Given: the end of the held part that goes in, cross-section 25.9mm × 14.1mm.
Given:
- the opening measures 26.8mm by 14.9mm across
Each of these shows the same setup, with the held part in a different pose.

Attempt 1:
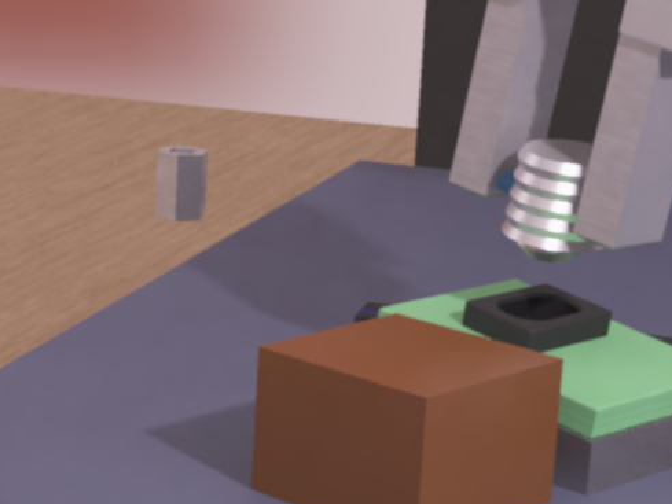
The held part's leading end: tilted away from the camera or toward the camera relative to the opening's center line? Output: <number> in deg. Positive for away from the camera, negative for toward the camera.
-2
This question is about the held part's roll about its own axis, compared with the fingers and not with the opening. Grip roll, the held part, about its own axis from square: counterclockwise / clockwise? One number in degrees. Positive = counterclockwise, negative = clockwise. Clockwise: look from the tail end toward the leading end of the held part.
0
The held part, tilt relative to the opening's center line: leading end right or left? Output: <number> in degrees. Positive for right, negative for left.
-2
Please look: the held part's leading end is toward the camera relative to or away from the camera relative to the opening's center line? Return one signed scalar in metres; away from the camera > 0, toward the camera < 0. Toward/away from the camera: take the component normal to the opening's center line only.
0.004
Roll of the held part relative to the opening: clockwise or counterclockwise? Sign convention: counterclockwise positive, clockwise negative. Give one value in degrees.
0
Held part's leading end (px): (550, 255)
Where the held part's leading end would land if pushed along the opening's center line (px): (541, 302)
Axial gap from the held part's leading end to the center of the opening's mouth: 0.014 m

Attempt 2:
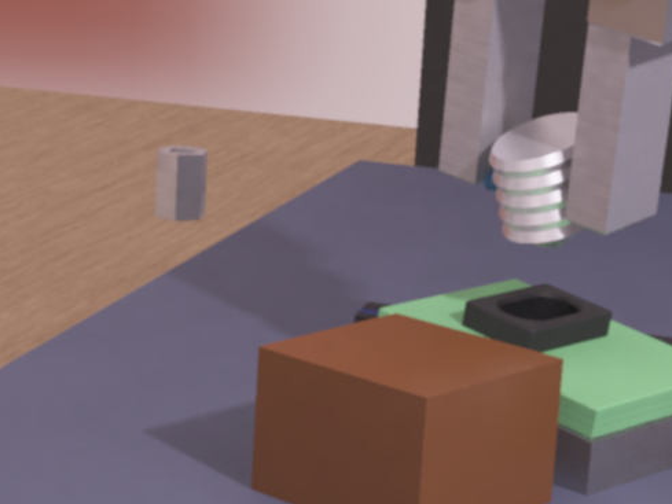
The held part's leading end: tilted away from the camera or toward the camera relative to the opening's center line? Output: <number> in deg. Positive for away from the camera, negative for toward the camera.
9
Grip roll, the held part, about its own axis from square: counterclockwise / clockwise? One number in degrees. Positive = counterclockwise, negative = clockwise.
2
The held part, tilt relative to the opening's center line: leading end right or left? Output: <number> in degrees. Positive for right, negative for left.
19
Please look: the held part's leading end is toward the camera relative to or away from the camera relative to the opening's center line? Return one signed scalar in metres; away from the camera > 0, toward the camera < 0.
0.002
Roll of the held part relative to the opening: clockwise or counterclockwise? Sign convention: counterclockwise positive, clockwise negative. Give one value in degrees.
1
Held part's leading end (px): (560, 235)
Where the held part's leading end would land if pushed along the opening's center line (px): (546, 304)
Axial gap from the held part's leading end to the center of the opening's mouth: 0.021 m

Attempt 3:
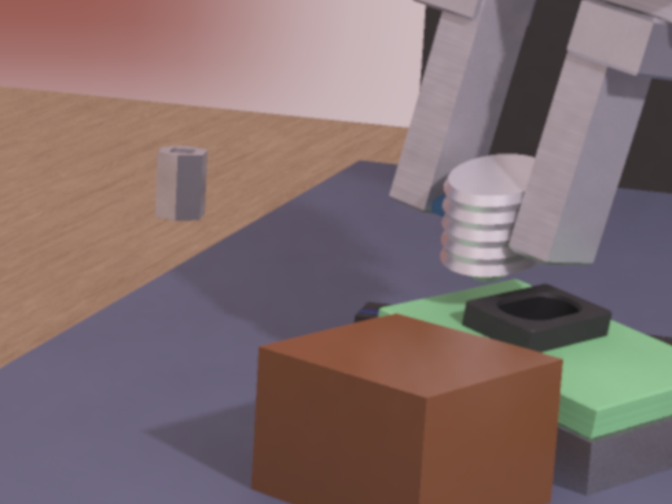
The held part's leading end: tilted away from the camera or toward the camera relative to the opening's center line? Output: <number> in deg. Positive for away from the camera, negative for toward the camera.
8
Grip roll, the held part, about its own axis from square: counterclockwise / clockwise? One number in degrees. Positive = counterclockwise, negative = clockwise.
0
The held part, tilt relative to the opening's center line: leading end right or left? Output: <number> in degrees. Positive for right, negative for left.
6
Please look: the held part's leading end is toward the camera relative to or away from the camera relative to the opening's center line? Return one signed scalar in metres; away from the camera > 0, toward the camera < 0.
0.011
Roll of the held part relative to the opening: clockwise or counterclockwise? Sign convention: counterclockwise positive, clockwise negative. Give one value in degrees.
1
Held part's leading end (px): (493, 271)
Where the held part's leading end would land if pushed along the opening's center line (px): (490, 284)
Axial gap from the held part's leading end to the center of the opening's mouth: 0.004 m

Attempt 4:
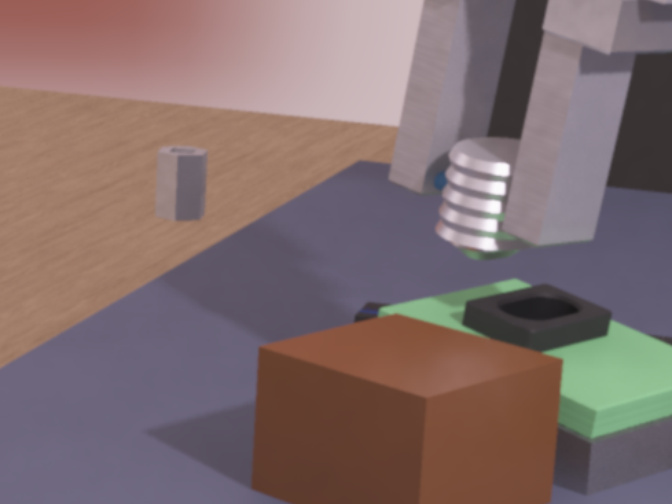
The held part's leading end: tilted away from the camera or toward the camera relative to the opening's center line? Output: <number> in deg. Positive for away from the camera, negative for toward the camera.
0
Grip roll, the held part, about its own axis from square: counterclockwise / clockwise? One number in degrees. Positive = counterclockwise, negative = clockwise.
0
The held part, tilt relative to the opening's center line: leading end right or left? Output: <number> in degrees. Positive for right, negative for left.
0
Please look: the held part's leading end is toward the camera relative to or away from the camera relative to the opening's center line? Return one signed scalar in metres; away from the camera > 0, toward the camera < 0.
0.001
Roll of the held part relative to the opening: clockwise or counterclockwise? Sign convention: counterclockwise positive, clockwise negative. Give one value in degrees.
-4
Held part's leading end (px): (486, 253)
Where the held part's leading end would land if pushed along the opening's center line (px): (479, 293)
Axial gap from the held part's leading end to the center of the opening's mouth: 0.012 m
